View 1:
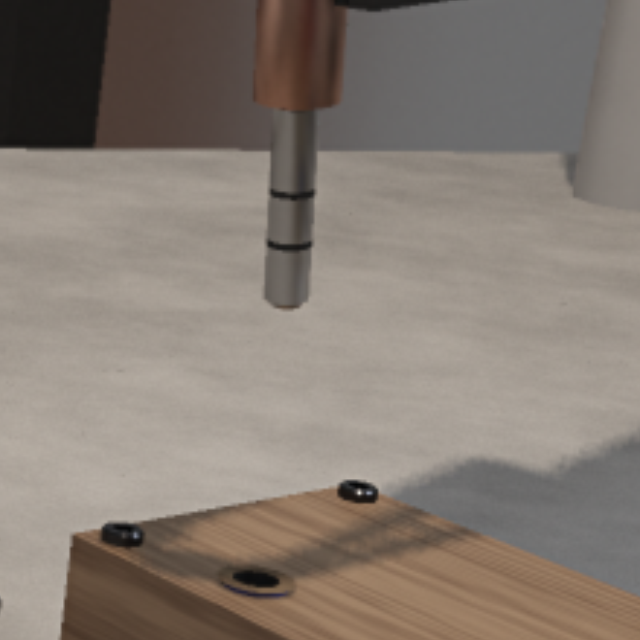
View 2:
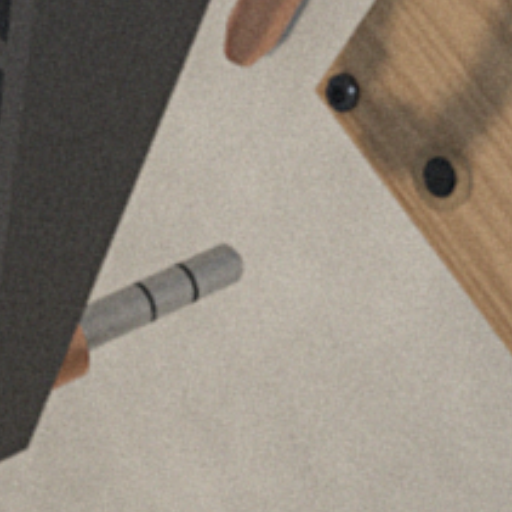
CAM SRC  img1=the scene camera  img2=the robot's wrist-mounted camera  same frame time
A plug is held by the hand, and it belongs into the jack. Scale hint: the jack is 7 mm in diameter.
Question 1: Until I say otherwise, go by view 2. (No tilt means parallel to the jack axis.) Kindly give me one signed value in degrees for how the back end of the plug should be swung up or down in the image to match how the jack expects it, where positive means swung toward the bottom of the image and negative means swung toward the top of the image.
-5°

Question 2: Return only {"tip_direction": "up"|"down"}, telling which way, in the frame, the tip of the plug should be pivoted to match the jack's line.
{"tip_direction": "down"}

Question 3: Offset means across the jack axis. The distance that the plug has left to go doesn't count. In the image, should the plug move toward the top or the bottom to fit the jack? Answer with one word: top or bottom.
top

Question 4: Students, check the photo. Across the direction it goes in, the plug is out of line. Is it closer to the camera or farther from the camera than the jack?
Farther

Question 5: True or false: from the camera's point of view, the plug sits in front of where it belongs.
False

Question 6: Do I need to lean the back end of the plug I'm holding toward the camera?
Yes.

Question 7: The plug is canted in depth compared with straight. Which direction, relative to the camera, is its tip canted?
Toward the camera

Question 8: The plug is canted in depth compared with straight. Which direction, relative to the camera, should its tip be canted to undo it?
Away from the camera
